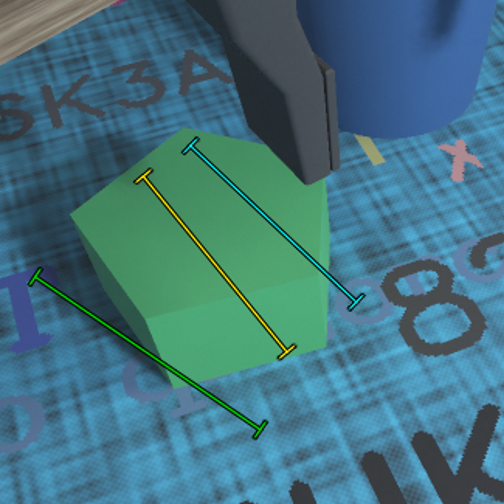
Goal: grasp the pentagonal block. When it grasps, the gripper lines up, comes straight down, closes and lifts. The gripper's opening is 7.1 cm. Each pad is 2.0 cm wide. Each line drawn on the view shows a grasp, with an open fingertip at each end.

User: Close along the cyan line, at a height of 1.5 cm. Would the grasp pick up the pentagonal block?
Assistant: Yes.
